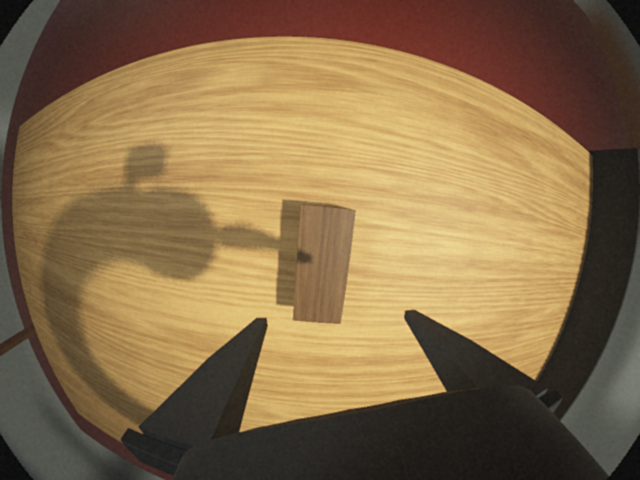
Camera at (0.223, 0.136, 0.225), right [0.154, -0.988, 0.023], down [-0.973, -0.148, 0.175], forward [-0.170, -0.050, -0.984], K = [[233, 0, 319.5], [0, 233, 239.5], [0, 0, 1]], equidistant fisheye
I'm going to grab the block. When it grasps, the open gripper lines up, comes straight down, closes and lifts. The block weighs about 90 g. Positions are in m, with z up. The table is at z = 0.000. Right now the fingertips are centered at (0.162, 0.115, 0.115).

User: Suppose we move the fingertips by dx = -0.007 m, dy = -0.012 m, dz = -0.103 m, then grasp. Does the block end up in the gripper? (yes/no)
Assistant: no

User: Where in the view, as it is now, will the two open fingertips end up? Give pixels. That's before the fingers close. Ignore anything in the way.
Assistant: (299, 276) and (376, 273)

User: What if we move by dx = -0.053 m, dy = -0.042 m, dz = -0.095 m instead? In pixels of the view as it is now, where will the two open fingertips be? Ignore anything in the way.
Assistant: (322, 324) and (395, 318)

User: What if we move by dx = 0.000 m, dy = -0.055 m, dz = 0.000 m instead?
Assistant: (365, 333) and (475, 315)
